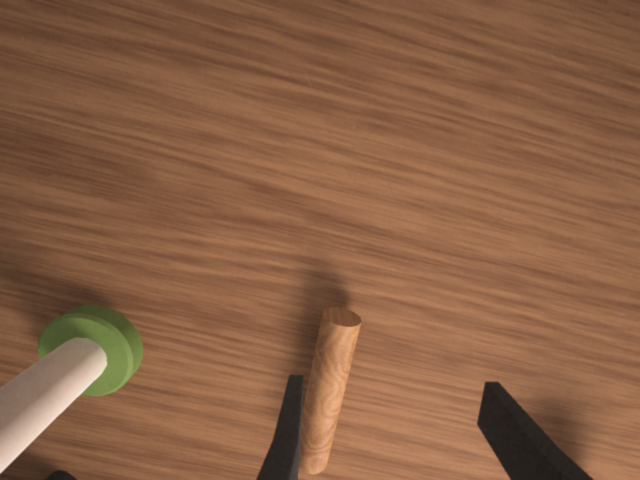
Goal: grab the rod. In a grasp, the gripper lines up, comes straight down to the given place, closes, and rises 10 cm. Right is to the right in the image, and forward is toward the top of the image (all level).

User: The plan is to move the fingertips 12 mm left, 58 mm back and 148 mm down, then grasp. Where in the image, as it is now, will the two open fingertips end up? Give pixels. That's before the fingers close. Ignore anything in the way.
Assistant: (299, 331) and (376, 333)

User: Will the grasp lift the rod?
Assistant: No

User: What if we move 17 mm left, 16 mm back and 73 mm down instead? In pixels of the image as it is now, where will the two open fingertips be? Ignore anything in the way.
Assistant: (282, 333) and (391, 337)

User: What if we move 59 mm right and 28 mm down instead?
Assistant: (430, 354) and (574, 359)

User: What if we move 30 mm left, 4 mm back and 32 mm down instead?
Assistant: (245, 355) and (386, 360)

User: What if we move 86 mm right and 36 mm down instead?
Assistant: (479, 344) and (616, 349)

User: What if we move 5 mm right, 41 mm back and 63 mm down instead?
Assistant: (317, 379) and (428, 382)

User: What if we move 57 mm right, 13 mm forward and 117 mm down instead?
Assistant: (387, 266) and (479, 270)

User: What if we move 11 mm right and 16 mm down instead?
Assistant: (330, 371) and (488, 376)
